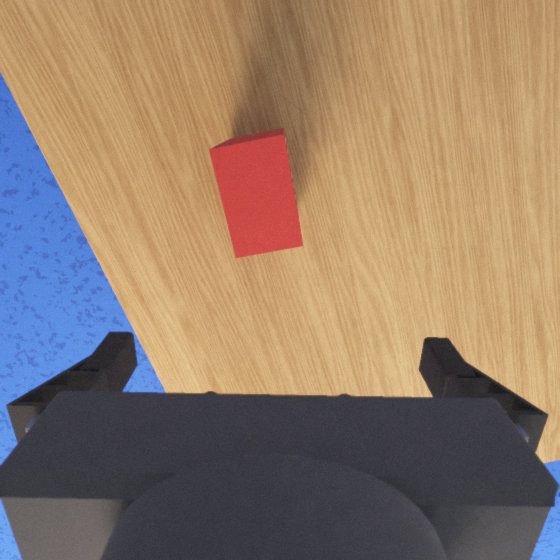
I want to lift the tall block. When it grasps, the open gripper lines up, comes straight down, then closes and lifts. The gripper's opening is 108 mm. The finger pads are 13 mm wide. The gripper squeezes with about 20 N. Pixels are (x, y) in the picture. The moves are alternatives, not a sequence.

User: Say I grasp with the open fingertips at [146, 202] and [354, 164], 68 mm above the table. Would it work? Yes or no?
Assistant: Yes

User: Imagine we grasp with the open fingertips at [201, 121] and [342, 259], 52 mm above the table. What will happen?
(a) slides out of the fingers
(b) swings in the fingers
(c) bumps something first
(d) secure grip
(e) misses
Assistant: d

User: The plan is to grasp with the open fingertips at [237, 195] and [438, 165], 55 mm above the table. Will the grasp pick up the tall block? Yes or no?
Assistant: No

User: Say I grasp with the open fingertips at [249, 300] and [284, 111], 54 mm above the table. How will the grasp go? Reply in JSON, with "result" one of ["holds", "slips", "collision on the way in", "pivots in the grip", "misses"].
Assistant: {"result": "holds"}

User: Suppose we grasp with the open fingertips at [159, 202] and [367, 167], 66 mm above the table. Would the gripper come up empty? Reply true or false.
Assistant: false

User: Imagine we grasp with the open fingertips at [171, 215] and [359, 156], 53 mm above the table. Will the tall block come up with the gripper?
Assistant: Yes.

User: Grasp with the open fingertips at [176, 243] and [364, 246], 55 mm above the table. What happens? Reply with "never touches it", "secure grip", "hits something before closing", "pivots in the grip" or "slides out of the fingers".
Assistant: slides out of the fingers

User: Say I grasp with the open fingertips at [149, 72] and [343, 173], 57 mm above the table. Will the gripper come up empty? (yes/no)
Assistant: yes

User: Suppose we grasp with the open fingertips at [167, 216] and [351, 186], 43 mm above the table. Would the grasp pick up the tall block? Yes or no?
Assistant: Yes
